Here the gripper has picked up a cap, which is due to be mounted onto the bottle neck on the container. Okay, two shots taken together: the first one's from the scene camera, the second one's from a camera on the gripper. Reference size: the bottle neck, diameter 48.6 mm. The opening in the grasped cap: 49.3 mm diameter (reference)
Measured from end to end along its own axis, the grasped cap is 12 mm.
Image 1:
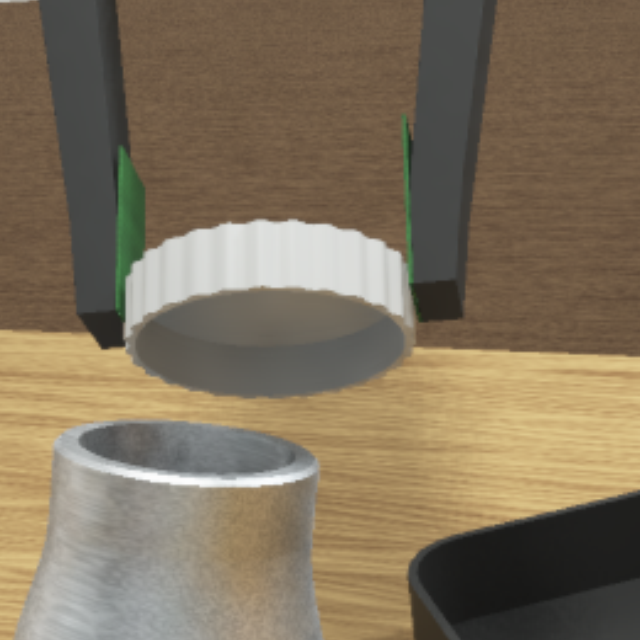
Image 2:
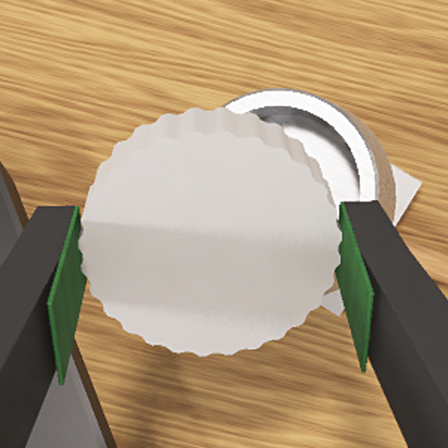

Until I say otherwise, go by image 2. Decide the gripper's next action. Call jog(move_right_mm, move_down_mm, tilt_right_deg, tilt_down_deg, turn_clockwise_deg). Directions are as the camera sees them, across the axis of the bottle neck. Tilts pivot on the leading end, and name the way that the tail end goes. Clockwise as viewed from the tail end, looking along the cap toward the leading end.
jog(12.0, -8.6, -10, -30, 0)

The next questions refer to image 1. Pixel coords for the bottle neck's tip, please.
(186, 447)

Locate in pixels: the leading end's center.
(269, 347)

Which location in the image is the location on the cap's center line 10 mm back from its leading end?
(268, 297)

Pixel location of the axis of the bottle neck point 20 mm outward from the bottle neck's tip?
(196, 339)

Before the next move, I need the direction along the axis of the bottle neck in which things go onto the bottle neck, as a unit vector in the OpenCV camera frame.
[-0.08, 0.97, 0.22]

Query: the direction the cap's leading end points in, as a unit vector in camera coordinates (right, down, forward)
[-0.02, 0.94, -0.34]

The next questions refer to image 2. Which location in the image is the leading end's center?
(212, 222)

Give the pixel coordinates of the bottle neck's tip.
(277, 188)

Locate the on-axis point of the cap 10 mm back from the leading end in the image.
(212, 246)

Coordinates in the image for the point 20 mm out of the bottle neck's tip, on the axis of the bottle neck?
(266, 182)

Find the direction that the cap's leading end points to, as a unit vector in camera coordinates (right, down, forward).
[-0.11, -0.50, 0.86]

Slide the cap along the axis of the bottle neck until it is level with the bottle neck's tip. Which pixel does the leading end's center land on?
(227, 224)

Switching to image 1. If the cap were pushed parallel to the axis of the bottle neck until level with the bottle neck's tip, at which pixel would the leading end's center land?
(259, 446)

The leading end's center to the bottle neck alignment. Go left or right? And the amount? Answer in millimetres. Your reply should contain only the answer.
left, 13 mm
